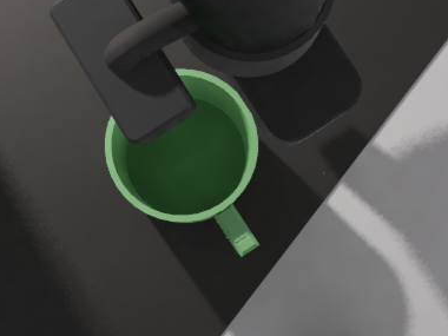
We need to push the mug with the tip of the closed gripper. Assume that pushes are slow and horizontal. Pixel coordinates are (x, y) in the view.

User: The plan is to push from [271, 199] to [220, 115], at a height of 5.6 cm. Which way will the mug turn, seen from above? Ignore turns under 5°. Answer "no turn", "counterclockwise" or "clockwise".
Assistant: counterclockwise
